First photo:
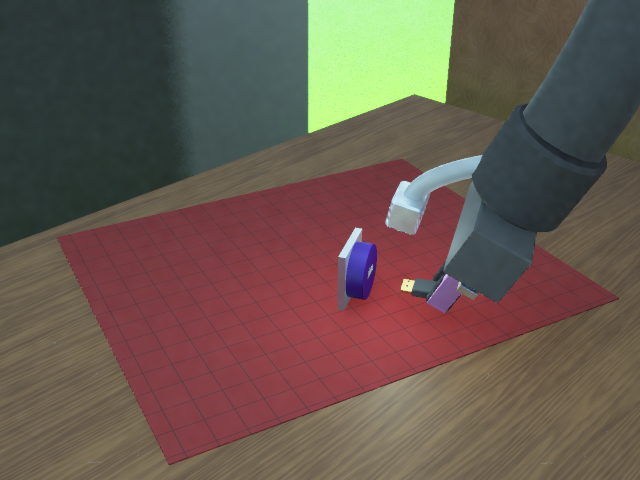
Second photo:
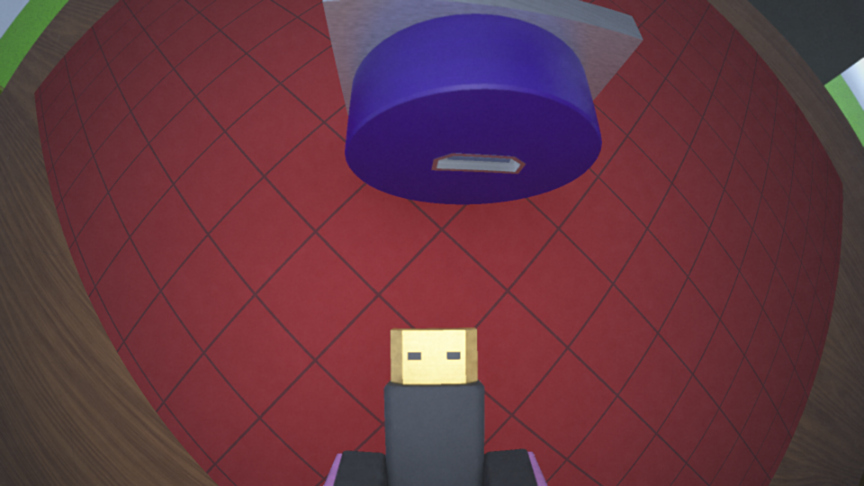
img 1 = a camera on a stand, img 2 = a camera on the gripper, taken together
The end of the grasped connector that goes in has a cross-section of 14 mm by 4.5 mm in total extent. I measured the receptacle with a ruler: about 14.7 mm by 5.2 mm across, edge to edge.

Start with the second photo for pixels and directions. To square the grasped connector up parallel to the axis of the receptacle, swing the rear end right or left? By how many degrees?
0°
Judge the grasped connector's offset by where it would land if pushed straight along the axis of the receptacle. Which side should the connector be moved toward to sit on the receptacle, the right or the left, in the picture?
right
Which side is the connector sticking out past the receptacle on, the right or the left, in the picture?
left
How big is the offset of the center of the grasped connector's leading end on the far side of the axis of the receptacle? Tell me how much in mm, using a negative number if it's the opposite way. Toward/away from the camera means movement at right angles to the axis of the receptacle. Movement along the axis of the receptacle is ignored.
1.2
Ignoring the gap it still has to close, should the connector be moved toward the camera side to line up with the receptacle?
Yes
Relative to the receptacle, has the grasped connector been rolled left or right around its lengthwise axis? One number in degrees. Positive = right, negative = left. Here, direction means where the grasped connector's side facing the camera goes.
-5
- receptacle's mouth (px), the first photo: (370, 270)
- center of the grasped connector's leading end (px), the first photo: (402, 284)
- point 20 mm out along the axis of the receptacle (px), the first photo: (394, 275)
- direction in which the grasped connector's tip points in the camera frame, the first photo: [-0.95, -0.16, 0.27]
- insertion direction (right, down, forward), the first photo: [-0.95, -0.16, 0.27]
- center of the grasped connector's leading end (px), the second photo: (433, 328)
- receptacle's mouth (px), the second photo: (479, 163)
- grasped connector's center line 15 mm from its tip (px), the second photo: (434, 417)
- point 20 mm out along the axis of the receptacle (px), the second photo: (485, 277)
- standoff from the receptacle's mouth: 28.0 mm
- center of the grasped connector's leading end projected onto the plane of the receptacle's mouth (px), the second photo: (432, 167)
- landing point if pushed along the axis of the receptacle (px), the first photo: (367, 278)
